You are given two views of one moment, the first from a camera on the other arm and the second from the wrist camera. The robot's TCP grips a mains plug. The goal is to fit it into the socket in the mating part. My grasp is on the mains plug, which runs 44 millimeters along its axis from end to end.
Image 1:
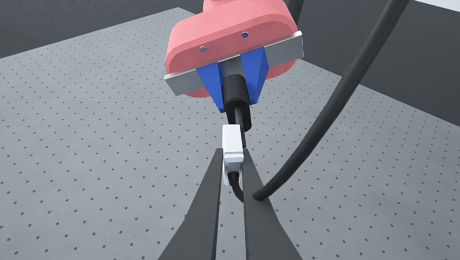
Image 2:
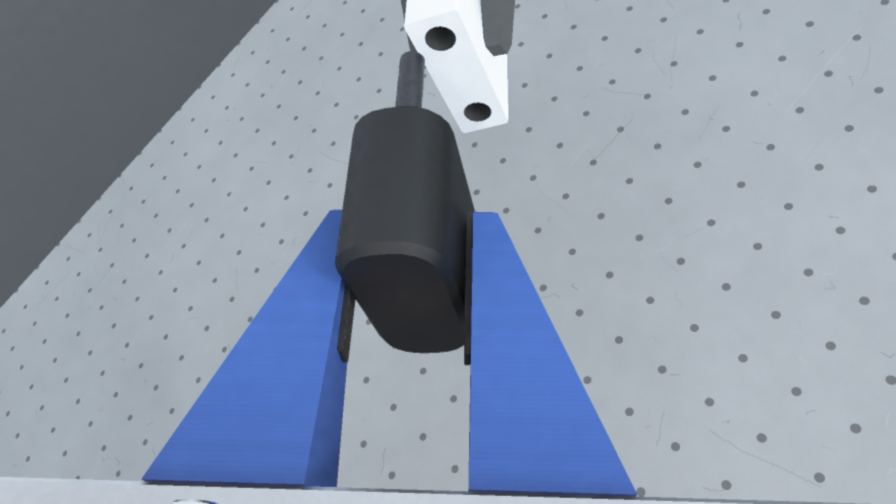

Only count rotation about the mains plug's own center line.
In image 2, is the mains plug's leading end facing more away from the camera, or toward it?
away

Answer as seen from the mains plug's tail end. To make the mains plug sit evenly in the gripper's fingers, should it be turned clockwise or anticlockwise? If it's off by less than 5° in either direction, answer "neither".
clockwise
